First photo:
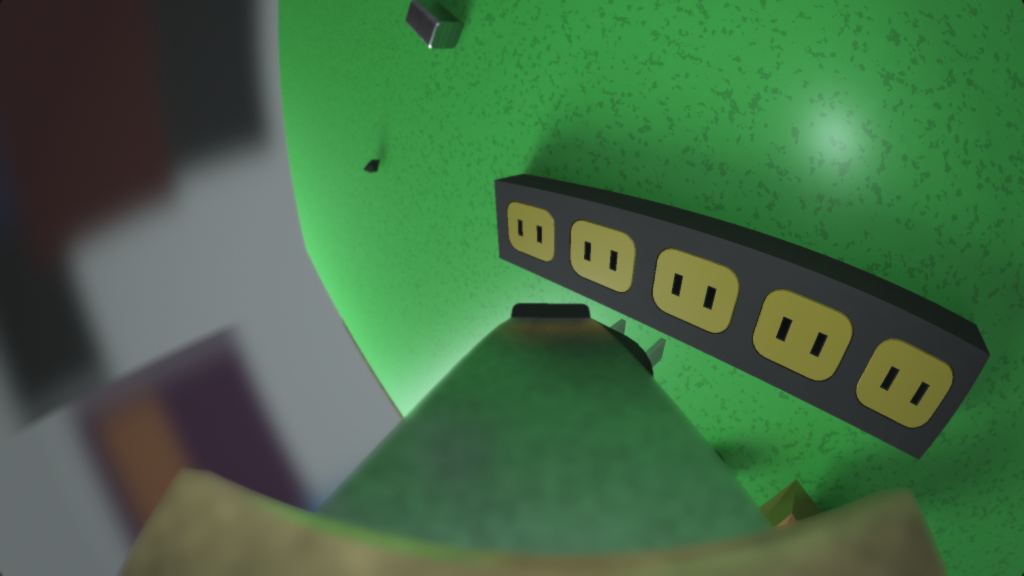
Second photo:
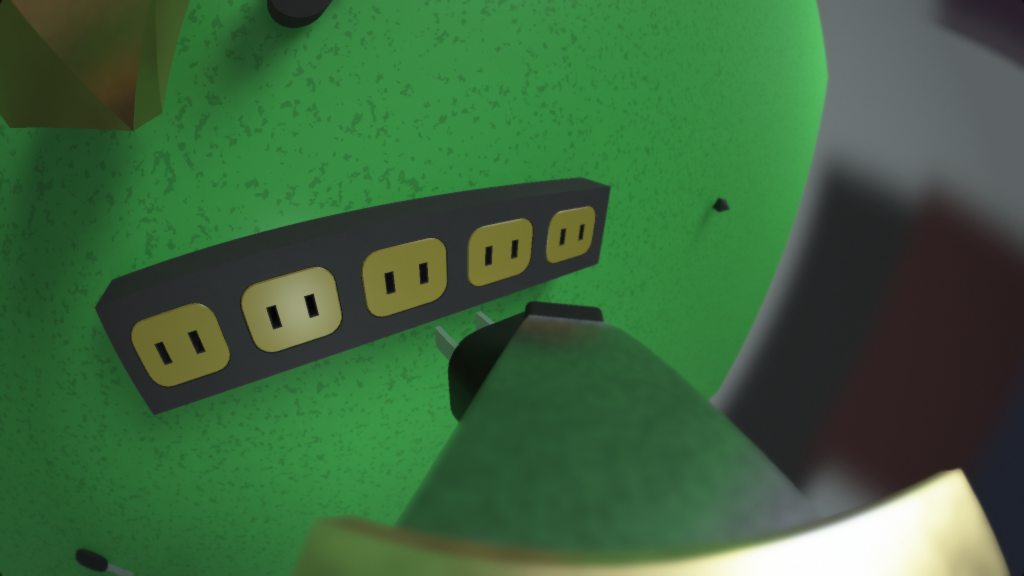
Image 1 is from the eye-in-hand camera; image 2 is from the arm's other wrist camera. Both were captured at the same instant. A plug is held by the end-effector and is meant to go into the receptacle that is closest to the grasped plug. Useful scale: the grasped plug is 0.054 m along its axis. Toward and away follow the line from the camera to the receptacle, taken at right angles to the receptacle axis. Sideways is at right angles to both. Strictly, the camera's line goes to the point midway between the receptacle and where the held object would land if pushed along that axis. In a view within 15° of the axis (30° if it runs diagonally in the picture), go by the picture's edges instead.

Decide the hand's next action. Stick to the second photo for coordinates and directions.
It's lined up and straight, so push it straight in.
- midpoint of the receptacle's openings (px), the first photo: [693, 291]
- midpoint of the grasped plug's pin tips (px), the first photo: [642, 337]
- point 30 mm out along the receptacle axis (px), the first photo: [650, 329]
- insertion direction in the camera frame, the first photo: [0.75, -0.35, 0.56]
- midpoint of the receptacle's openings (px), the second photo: [407, 278]
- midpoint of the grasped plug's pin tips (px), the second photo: [457, 327]
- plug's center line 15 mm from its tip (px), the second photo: [489, 358]
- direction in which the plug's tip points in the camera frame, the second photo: [-0.61, -0.42, 0.67]
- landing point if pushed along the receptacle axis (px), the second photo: [407, 277]
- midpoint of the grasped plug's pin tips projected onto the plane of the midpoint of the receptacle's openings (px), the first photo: [693, 292]
